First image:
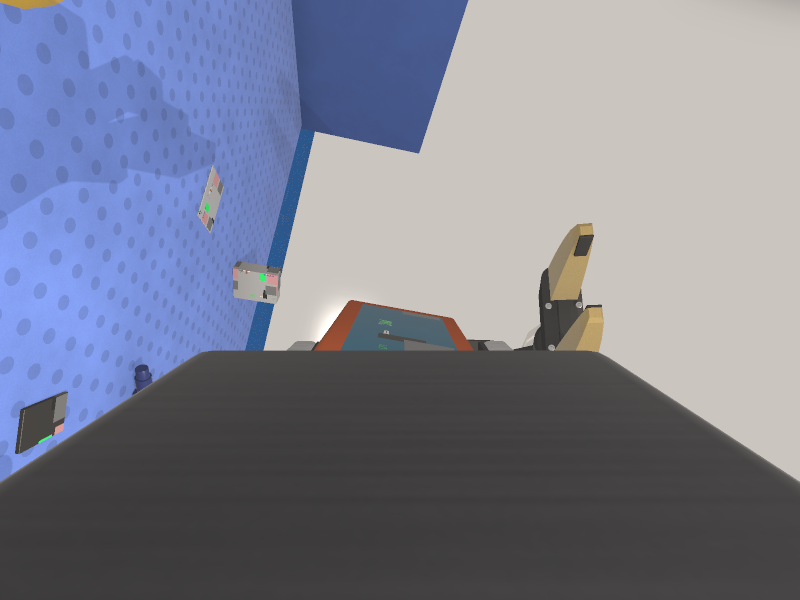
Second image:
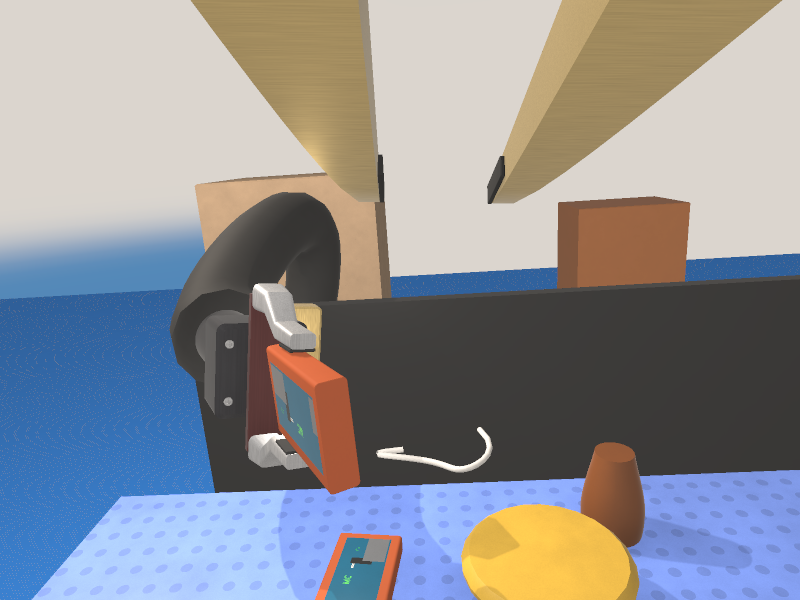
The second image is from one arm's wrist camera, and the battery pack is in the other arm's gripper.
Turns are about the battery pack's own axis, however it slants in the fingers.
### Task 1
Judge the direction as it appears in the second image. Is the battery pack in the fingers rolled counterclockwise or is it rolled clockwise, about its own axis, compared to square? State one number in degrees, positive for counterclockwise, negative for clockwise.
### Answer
10
